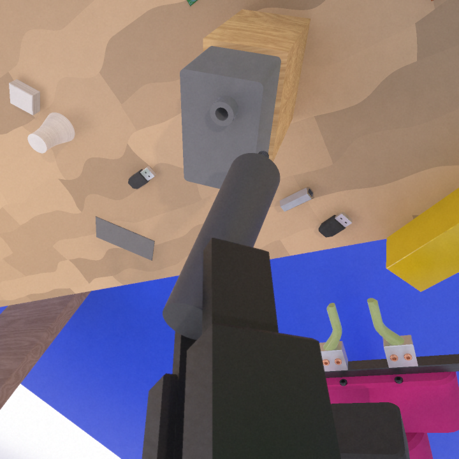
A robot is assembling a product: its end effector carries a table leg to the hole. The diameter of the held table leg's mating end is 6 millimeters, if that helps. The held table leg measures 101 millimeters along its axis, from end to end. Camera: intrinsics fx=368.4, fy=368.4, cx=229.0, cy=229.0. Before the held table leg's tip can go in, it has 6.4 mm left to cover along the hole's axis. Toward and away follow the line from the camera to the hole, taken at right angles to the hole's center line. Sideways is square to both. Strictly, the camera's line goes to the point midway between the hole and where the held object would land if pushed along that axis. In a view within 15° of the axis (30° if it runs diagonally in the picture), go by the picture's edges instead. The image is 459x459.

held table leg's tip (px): (263, 155)
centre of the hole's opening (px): (221, 114)
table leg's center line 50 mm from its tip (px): (236, 218)
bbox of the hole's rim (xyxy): [215, 107, 228, 120]
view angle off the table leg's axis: 32°
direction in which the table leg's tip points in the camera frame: [0.28, -0.64, 0.71]
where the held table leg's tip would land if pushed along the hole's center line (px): (266, 149)
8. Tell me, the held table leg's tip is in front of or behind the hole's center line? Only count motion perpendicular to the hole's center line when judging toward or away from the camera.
behind
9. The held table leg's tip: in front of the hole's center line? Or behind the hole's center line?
behind
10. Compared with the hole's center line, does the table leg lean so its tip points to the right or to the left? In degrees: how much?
left, 1°
